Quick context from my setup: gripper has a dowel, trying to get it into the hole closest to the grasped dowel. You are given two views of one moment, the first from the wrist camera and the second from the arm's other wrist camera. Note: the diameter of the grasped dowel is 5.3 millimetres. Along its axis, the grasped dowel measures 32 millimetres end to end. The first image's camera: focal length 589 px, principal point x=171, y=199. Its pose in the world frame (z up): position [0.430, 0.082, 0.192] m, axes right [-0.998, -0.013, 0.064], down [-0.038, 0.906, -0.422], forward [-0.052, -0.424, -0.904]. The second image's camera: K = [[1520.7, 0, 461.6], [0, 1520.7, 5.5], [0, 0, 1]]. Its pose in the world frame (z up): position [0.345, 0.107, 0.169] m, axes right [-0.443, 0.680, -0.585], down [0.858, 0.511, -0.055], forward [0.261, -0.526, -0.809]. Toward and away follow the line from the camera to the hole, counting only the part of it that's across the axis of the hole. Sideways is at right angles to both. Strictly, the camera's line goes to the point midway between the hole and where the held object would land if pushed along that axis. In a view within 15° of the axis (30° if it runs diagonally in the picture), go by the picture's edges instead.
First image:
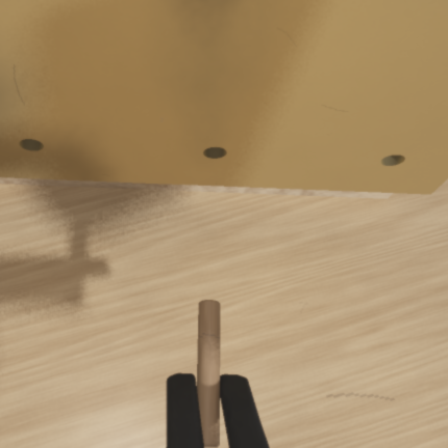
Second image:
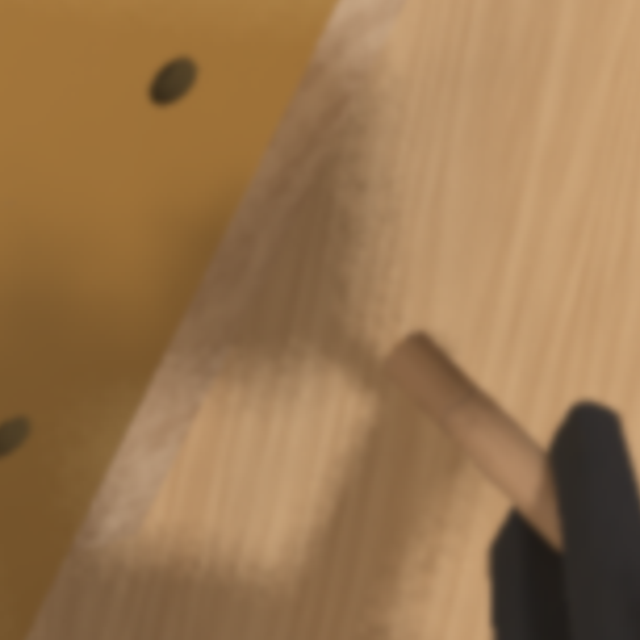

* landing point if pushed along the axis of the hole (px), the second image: x=142, y=101
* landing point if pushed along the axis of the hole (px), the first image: x=207, y=146

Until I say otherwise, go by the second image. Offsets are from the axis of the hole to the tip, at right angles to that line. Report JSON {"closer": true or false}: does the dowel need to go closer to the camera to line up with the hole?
{"closer": false}

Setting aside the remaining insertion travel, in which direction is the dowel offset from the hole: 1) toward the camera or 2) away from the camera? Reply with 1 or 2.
1
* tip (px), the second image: x=403, y=350

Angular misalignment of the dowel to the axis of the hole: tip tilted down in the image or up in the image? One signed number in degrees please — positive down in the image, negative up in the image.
-1
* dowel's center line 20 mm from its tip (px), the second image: x=552, y=499
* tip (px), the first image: x=209, y=302
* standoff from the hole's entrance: 43.2 mm
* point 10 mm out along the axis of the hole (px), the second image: x=227, y=131
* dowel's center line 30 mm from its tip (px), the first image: x=207, y=436
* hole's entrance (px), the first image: x=215, y=152
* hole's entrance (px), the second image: x=173, y=81
